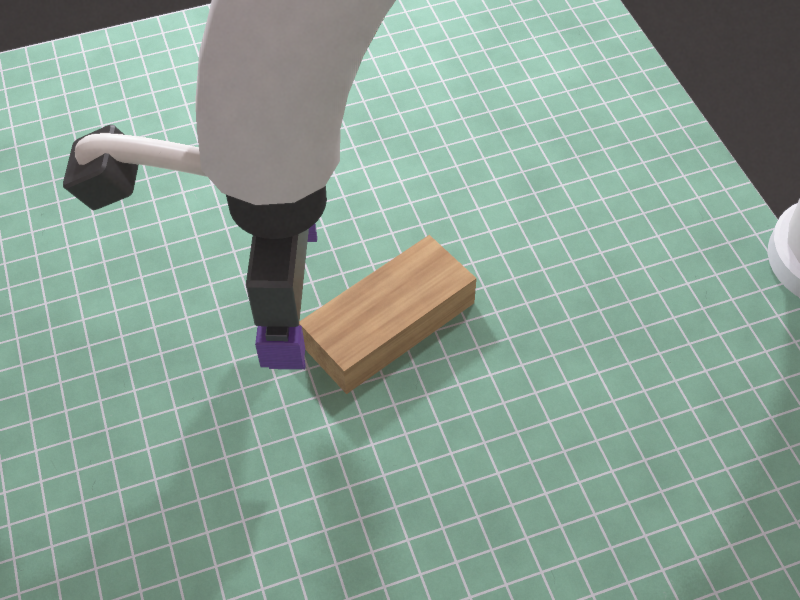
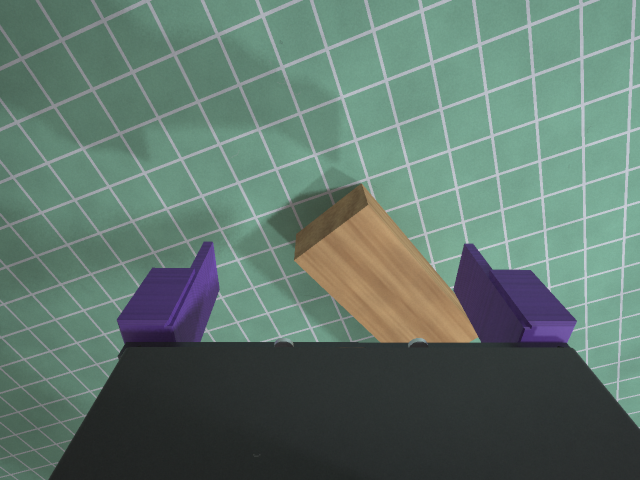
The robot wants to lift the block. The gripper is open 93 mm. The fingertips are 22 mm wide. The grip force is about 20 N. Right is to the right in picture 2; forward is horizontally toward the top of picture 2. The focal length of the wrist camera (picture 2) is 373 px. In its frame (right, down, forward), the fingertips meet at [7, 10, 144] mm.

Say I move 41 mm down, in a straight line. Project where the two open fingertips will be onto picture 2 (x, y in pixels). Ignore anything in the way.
[236, 218] and [429, 220]

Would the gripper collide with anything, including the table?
No

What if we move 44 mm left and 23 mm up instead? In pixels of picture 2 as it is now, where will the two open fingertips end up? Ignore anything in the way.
[64, 306] and [349, 307]

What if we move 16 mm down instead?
[225, 244] and [445, 246]
